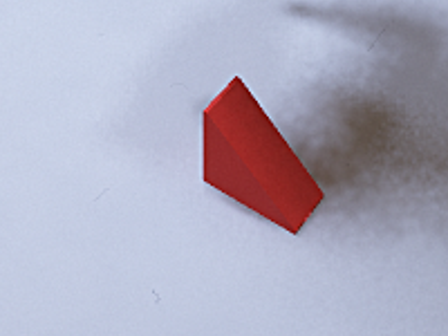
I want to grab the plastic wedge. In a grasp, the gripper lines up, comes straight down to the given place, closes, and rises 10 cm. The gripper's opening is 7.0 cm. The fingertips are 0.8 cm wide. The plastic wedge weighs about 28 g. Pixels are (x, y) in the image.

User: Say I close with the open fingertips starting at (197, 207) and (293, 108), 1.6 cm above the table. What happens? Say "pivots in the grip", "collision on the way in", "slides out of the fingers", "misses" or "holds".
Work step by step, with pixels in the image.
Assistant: Way in: clear.
The fingers overlap it by 2.4 cm from their tips.
Width at the pads: 2.3 cm
Once gripped, the pads press on it head-on.
Weight: about 28 g
Center of mass: (250, 158), 0.2 cm horizontally from the middle of where it's gripped
The pads can hold that.
Answer: holds
